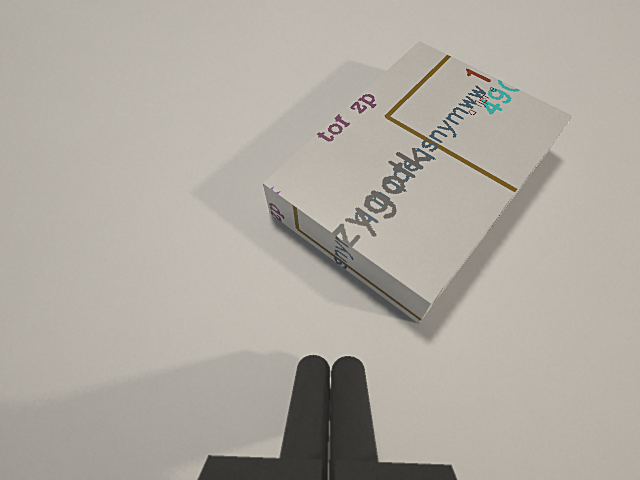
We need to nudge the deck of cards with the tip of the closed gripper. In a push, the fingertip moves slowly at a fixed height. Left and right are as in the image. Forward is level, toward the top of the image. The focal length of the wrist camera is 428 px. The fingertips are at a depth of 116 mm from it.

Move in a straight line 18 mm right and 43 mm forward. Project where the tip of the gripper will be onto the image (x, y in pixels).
(385, 243)

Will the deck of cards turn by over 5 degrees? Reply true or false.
false
